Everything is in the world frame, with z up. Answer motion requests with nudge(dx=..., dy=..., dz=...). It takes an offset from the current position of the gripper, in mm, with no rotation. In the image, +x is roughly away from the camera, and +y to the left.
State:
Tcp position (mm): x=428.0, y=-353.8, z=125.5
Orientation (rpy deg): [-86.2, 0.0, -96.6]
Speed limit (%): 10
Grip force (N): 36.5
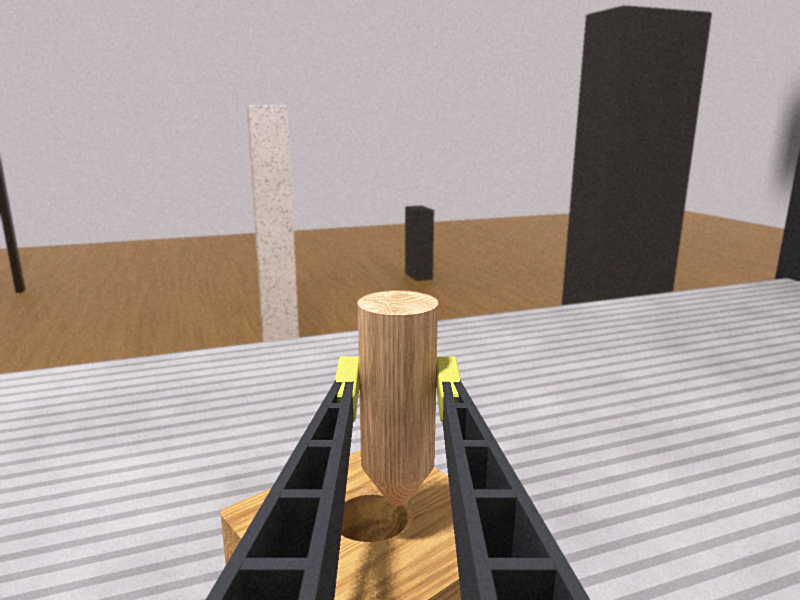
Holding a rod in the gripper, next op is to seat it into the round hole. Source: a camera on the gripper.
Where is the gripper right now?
x=428.0, y=-353.8, z=125.5

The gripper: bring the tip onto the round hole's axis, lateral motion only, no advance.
nudge(dx=5.5, dy=8.0, dz=0.0)
